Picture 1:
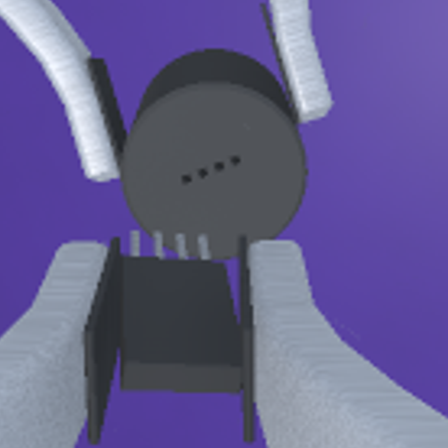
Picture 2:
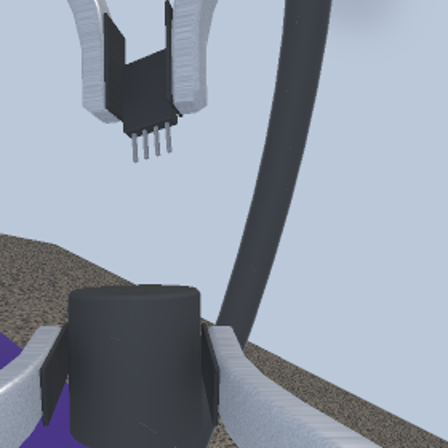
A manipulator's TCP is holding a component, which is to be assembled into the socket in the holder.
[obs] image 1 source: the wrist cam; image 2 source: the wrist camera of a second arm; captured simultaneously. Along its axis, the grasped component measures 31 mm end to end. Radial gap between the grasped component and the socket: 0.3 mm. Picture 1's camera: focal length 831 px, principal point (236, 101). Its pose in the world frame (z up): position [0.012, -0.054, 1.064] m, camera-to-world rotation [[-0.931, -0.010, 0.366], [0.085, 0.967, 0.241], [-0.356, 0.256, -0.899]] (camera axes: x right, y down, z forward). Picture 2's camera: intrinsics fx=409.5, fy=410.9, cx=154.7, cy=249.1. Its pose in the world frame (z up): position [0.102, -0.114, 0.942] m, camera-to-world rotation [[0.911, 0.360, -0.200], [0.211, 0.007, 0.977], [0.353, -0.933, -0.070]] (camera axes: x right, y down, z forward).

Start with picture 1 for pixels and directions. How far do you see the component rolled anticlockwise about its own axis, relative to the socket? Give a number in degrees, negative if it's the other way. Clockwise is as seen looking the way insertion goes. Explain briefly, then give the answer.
Across its tip, its midline runs from (131, 233) to (205, 237)
Matched to the socket, that would run from (134, 248) to (203, 222)
So it's rolled about 30° clockwise
Answer: -30
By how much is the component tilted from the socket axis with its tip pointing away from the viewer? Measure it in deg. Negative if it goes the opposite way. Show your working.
If it were straight, the component would be seen about 23° from end-on
It's seen about 35° from end-on
Its rear end leans 35 - 23 = 12° away from the viewer, so its tip points toward the viewer
Answer: -12
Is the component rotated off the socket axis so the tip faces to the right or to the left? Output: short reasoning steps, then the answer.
Tip at (168, 235)
30 mm back along its center line: (183, 376)
If it were straight, that would be at (154, 334)
The difference has a component of 32.1 px to the right
At about 8.22 px/mm, that's 32.1 / 8.22 = 3.9 mm
Its rear end leans asin(3.9 / 30) = 7° that way, so its tip points to the left
Answer: left
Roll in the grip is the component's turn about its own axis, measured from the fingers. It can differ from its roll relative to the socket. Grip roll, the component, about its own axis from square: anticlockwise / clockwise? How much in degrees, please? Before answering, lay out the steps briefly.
Across its tip, its midline runs from (131, 233) to (205, 237)
Square in the fingers, that would run from (131, 238) to (205, 232)
So it's rolled about 10° clockwise
Answer: clockwise, 10°
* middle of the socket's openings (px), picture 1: (211, 170)
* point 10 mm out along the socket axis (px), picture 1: (210, 187)
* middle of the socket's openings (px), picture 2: (135, 289)
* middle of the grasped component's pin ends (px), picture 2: (152, 156)
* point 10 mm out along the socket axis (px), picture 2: (134, 254)
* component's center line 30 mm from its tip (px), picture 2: (146, 63)
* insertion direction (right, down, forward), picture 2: [0.02, 1.00, -0.01]
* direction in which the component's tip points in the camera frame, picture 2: [0.06, 0.97, -0.24]
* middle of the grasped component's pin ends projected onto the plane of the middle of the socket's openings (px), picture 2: (154, 290)
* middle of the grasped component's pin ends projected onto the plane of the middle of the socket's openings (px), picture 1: (179, 162)
